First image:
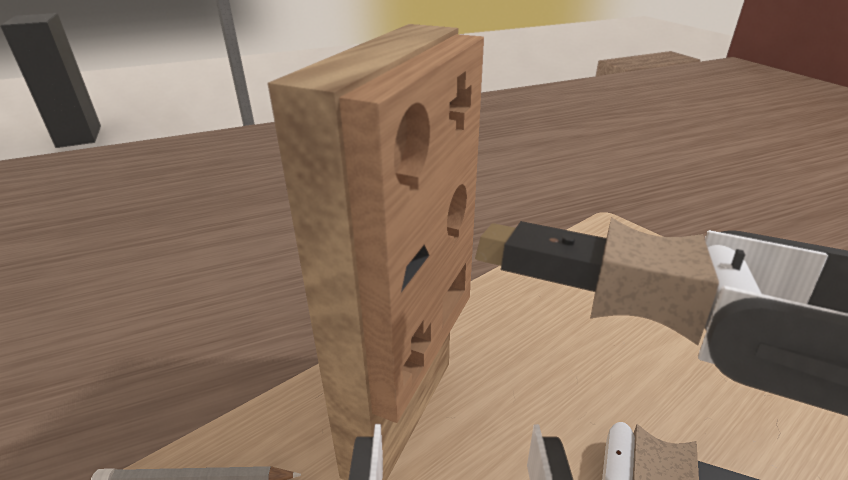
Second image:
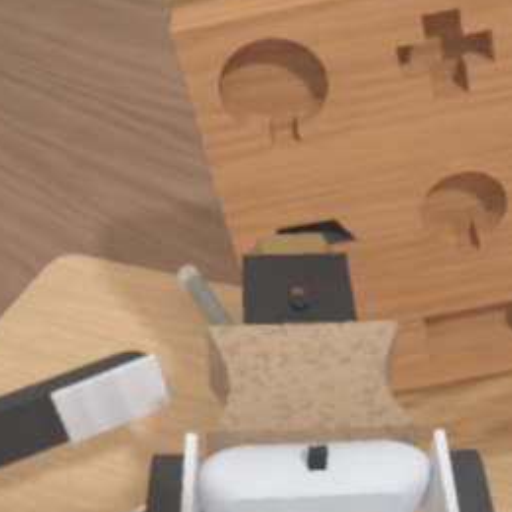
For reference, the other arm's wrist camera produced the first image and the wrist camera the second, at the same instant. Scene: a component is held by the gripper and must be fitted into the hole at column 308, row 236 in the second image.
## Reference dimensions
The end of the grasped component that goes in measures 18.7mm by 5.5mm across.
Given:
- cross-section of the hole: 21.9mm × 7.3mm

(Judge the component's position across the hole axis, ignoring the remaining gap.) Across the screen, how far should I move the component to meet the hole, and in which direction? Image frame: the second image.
3.9 mm to the right

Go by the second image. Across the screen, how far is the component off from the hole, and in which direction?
3.9 mm to the left

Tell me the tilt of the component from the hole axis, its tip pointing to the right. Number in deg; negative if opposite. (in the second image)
-2

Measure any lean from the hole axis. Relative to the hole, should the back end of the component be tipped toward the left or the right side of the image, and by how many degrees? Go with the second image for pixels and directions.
Toward the left side, 2 degrees

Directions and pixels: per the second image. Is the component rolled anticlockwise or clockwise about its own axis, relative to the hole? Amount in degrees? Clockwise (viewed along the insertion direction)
12° clockwise

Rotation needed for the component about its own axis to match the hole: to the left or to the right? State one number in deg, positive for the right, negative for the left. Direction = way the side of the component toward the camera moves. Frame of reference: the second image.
-12

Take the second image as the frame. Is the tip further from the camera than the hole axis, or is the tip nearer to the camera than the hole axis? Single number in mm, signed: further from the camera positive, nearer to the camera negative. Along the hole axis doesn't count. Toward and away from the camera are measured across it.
-16.4

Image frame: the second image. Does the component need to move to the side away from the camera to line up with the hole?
Yes
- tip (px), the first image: (485, 238)
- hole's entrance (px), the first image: (415, 264)
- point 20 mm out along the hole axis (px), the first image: (475, 280)
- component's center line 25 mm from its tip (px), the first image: (576, 258)
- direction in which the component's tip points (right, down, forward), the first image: [-0.92, -0.21, 0.32]
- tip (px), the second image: (291, 244)
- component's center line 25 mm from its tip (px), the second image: (299, 331)
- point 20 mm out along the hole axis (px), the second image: (312, 294)
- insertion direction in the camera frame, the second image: [0.00, -0.51, 0.86]
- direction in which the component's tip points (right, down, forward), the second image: [-0.03, -0.50, 0.86]
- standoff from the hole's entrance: 22.5 mm
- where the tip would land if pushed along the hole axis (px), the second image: (288, 179)
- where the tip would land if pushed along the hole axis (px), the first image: (412, 221)

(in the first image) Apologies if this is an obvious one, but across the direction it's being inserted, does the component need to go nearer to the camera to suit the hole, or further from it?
further

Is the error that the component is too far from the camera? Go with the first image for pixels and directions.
No
